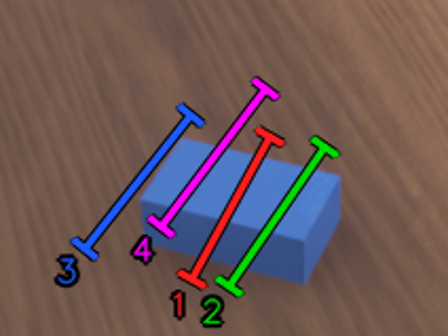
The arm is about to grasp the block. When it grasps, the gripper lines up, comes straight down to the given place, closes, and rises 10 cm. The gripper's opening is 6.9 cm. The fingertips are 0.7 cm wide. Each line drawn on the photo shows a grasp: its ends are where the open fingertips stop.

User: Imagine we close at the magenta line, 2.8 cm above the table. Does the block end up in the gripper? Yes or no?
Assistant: No
